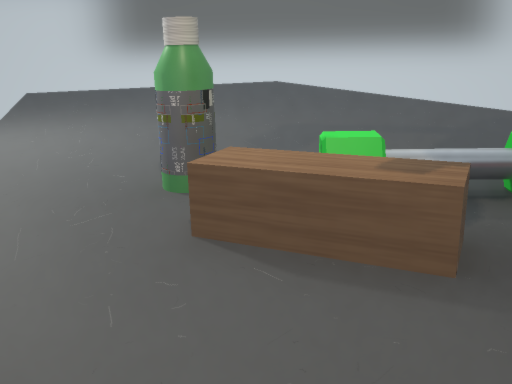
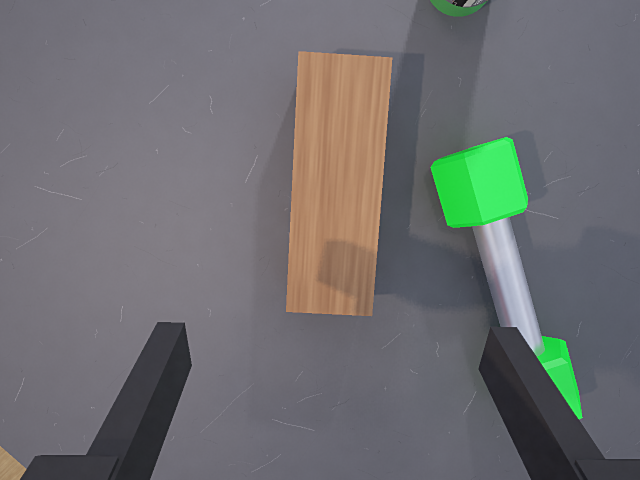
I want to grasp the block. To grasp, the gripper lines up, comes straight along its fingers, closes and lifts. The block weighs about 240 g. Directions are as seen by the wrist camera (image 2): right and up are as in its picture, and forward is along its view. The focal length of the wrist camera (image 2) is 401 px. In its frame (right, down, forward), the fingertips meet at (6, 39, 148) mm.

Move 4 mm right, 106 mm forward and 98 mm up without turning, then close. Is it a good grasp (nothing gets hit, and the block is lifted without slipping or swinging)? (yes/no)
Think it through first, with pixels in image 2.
Open fingertips: (249, 145) and (421, 149)
Their height above the table: 32 mm
Way in: clear.
The fingers overlap it by 20 mm from their tips.
Width at the pads: 54 mm
Once gripped, the pads press on it head-on.
Weight: about 240 g
Center of mass: (334, 189)
The pads can hold that.
Answer: yes

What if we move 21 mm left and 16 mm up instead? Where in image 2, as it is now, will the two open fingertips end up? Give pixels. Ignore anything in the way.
(131, 299) and (426, 303)

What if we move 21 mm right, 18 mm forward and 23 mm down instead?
(255, 388) and (517, 391)
